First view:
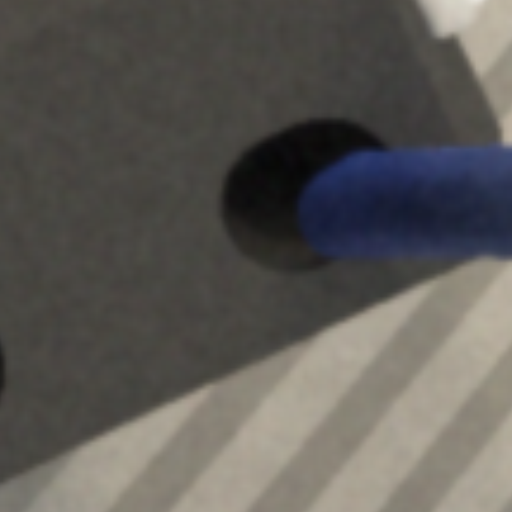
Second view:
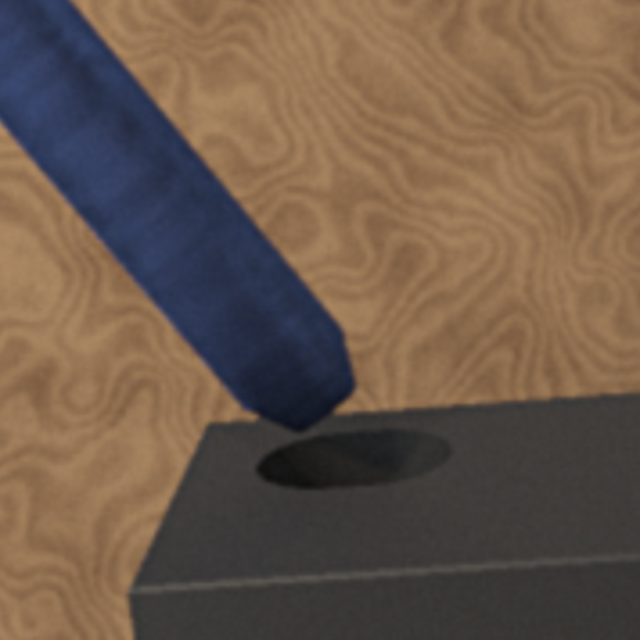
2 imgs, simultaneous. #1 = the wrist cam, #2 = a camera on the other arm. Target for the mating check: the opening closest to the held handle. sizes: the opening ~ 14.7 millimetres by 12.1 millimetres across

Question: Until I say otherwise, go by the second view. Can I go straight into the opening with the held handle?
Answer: Not yet. Swing the held handle's rear end 33° to the right and 5° nearer to the camera, pivoting on its leading end. Then push it straight in.
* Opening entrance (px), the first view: (310, 195)
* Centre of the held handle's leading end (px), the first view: (329, 204)
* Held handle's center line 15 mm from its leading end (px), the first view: (419, 202)
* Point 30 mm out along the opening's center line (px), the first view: (288, 306)
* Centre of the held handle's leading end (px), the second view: (327, 409)
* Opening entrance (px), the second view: (353, 458)
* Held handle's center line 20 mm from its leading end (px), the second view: (153, 202)
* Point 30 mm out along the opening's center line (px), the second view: (309, 61)
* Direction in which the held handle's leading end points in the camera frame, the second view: [0.62, 0.76, 0.20]
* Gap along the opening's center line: 4 mm
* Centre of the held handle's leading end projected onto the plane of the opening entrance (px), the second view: (332, 457)
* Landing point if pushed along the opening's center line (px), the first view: (331, 192)
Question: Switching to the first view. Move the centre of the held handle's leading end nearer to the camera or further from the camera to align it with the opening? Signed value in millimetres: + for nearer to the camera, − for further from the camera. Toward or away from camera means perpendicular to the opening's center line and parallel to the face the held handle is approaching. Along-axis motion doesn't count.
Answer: -1
